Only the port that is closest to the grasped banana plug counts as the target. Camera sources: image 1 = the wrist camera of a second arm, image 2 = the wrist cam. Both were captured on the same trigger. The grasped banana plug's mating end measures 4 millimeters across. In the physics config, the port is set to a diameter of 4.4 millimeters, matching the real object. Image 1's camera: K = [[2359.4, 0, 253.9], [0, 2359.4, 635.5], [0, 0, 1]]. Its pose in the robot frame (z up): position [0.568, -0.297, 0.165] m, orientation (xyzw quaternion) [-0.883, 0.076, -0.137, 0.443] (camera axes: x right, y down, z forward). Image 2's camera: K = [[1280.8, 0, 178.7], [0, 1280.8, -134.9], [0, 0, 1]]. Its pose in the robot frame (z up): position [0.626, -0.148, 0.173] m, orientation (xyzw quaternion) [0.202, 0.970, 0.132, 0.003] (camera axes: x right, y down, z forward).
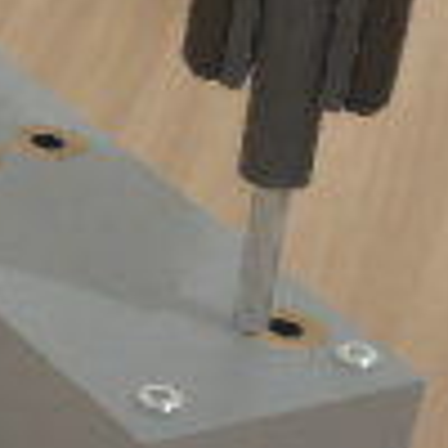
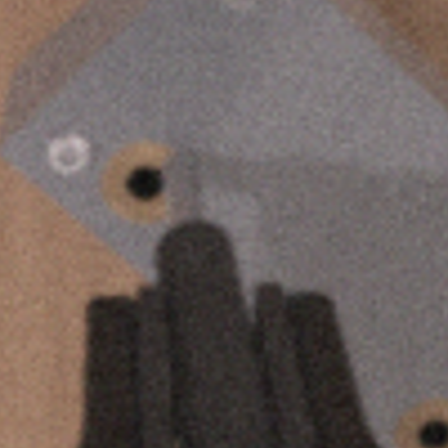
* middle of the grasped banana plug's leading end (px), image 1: (249, 328)
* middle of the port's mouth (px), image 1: (284, 328)
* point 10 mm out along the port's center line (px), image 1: (302, 246)
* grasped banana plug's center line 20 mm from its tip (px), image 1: (277, 157)
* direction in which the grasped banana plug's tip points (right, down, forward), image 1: [-0.14, 0.81, 0.57]
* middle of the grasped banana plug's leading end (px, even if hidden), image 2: (179, 164)
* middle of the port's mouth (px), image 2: (145, 182)
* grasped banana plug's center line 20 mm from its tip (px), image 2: (196, 267)
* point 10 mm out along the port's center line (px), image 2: (148, 231)
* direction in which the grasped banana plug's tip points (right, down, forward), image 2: [-0.08, -0.26, 0.96]
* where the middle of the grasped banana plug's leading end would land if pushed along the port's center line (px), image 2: (178, 164)
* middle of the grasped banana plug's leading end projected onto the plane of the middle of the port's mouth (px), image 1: (249, 330)
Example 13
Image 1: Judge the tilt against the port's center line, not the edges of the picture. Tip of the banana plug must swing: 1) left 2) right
1
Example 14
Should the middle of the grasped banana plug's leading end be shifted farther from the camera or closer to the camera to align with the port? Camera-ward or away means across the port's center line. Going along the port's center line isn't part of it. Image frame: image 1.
farther
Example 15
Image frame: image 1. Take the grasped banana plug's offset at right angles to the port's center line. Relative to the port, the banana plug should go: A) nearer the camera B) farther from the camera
B
